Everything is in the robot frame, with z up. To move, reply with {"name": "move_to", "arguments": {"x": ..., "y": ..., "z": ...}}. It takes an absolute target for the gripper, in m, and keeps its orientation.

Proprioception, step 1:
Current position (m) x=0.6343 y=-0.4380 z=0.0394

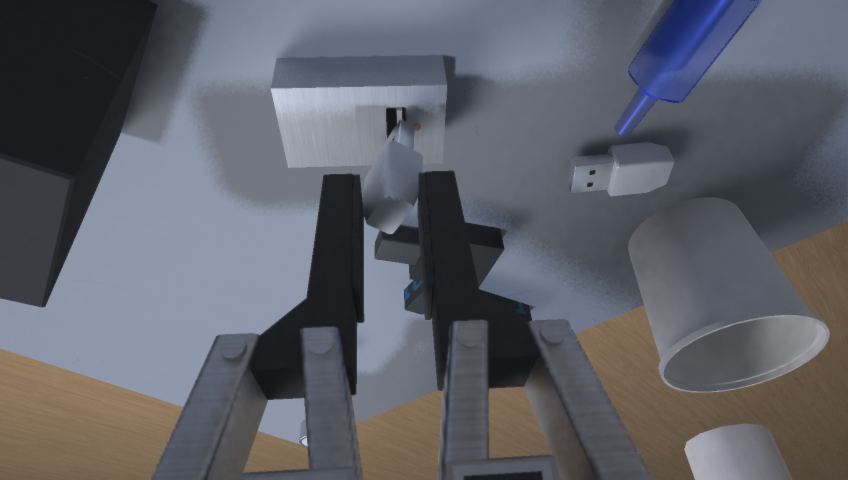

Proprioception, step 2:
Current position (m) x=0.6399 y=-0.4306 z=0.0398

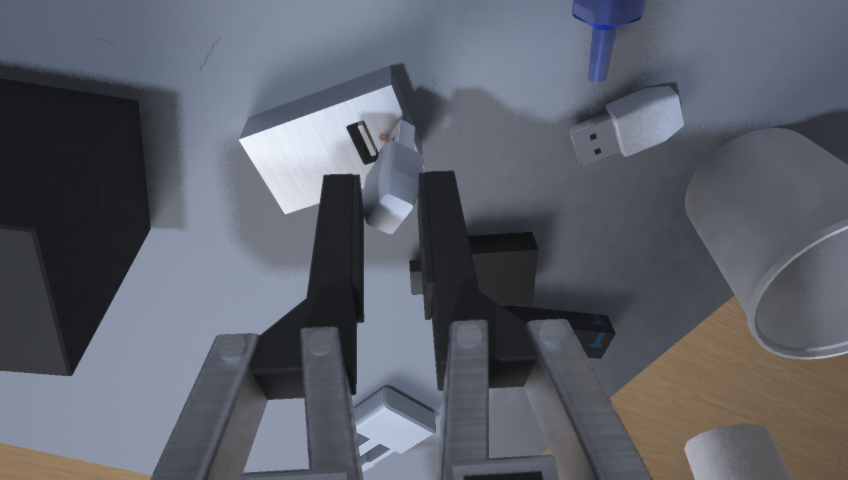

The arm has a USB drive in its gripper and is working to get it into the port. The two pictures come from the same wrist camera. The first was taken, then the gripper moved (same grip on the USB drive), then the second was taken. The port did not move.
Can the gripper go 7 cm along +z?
{"name": "move_to", "arguments": {"x": 0.6399, "y": -0.4306, "z": 0.1098}}
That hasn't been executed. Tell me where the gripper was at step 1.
x=0.6343 y=-0.4380 z=0.0394
